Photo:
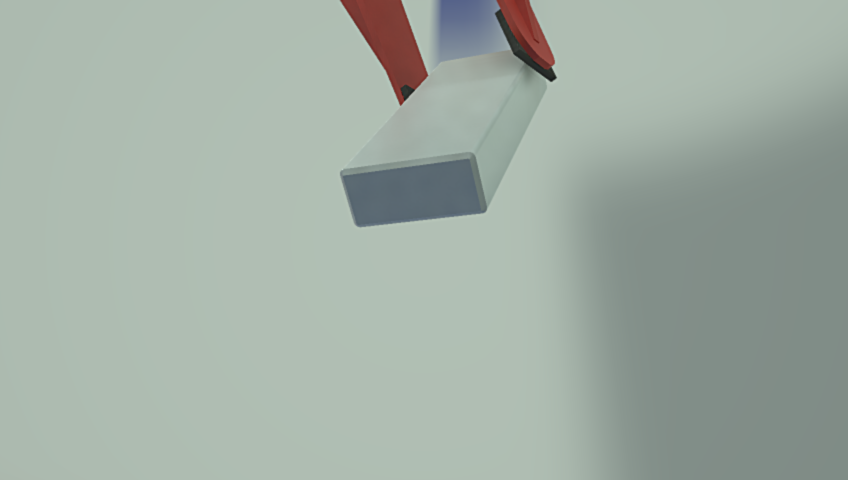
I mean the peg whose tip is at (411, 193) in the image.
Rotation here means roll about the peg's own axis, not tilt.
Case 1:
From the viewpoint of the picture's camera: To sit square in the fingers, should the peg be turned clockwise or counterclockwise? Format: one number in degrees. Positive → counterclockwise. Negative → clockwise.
27
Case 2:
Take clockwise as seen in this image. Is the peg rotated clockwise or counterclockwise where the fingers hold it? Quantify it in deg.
clockwise, 27°
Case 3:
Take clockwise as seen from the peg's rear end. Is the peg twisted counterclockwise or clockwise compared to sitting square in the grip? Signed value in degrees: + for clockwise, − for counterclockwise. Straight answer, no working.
-27
